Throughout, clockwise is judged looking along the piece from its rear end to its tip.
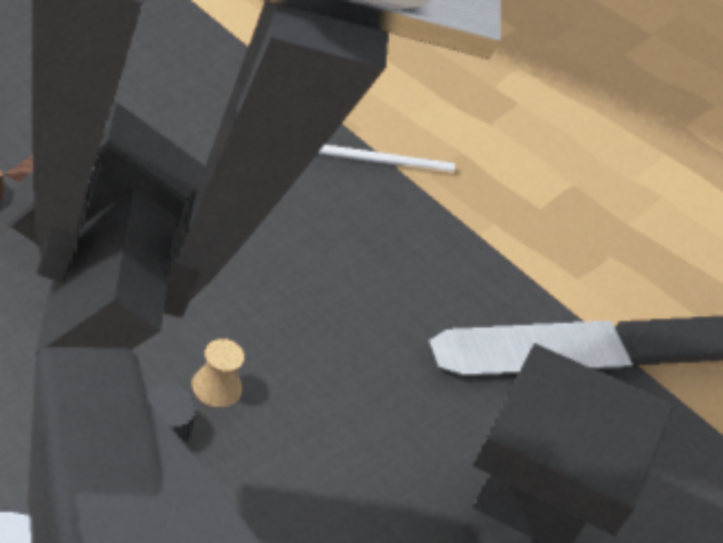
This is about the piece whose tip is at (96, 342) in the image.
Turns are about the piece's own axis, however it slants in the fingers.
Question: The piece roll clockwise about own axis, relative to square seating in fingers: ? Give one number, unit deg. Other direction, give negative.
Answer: -27.8

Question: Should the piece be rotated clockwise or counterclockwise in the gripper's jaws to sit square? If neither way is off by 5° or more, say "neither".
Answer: clockwise
